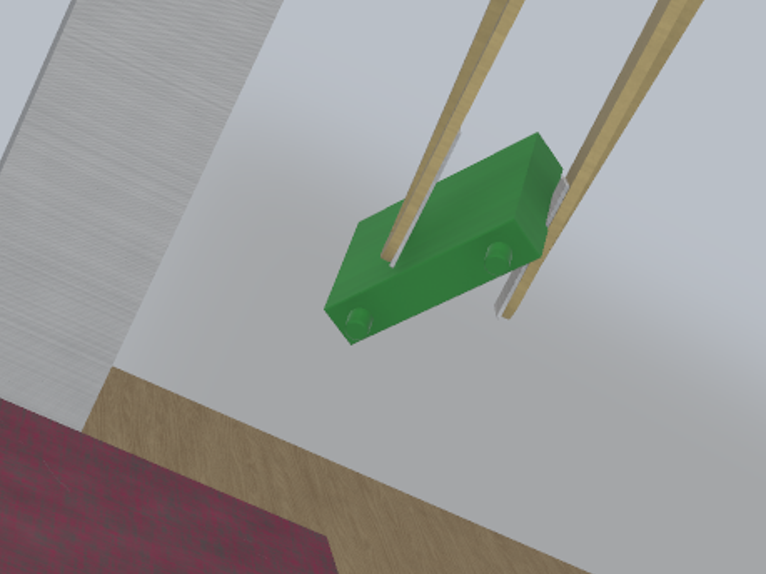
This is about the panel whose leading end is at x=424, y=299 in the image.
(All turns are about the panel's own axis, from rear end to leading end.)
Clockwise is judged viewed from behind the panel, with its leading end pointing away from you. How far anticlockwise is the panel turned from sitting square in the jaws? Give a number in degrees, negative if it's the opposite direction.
32
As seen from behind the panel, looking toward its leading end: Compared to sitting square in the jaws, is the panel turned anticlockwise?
yes
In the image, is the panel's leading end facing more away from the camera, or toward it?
toward
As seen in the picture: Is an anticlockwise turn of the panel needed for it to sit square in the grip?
yes
